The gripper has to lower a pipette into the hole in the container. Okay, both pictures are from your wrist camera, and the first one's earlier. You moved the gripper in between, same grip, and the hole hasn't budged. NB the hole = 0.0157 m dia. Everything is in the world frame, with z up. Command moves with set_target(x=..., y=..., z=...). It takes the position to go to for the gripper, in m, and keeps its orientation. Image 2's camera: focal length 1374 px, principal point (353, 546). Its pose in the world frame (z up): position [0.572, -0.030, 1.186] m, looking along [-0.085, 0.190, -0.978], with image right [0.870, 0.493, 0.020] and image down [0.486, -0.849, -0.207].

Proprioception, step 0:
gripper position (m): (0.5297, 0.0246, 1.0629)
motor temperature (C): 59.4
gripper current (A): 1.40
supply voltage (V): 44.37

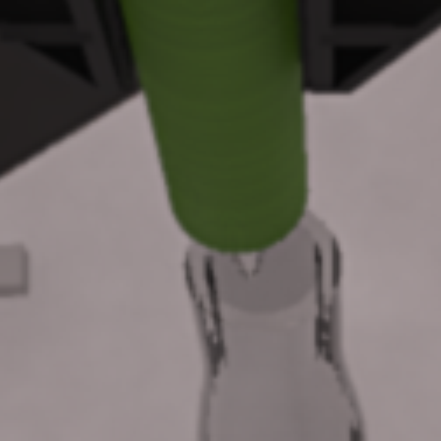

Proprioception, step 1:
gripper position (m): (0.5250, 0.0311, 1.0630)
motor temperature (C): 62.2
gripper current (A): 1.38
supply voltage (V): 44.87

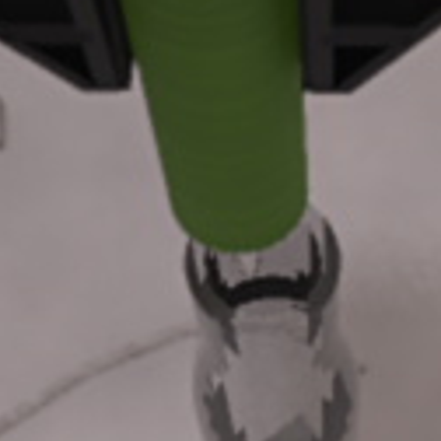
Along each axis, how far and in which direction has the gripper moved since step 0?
(-0.0047, 0.0065, 0.0001)
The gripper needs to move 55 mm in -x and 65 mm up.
set_target(x=0.4700, y=0.0311, z=1.1280)
